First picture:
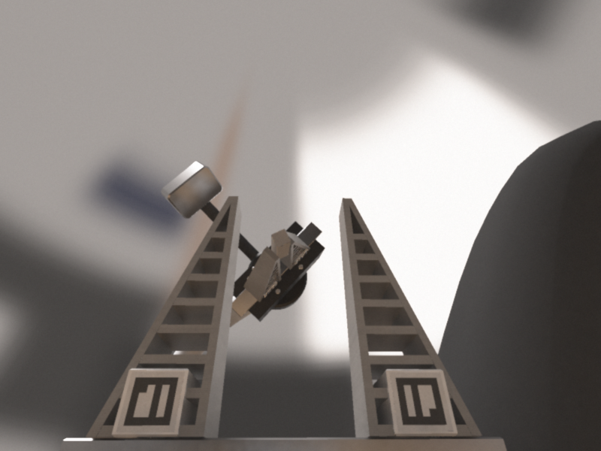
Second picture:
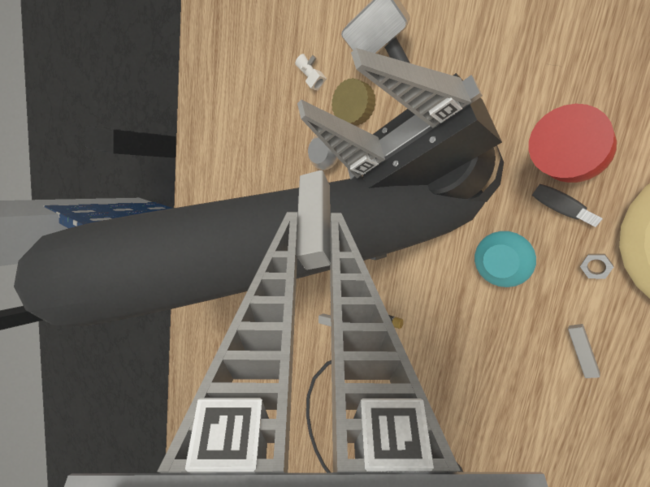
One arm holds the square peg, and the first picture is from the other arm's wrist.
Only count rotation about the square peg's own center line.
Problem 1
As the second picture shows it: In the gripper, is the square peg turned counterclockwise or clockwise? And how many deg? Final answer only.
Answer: Counterclockwise, 21°
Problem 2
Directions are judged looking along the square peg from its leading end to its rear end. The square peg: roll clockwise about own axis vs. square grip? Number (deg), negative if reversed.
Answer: +21
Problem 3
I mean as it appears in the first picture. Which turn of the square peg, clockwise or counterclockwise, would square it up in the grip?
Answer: Counterclockwise
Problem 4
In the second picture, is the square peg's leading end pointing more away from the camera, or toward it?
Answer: Away
